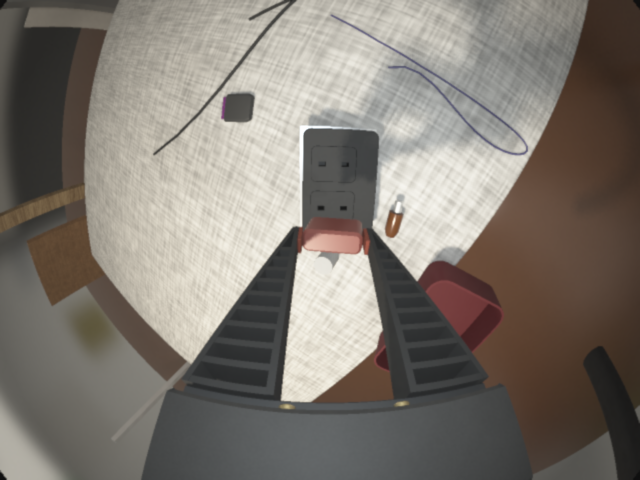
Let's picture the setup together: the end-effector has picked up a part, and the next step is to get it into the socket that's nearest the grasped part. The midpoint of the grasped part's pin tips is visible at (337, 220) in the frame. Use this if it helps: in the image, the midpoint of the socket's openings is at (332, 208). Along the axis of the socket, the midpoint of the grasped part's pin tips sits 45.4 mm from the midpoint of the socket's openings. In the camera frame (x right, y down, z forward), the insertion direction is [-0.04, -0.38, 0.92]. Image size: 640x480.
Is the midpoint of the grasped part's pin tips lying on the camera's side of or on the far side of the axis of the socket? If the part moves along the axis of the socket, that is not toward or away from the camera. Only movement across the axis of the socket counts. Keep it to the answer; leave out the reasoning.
Camera's side

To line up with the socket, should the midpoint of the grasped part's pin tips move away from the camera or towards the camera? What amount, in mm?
1.9 mm away

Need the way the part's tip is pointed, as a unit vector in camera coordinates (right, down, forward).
[0.15, -0.37, 0.92]

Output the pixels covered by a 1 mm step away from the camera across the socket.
1.0

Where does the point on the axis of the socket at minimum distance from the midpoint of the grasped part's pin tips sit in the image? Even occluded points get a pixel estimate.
(337, 222)

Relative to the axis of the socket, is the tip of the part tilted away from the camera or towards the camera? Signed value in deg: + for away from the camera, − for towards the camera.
+4

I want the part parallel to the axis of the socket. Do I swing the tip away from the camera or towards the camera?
Towards

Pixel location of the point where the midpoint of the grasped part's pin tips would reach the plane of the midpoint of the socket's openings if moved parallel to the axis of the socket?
(332, 206)

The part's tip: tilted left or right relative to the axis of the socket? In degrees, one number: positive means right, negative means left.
+10

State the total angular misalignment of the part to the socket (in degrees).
11
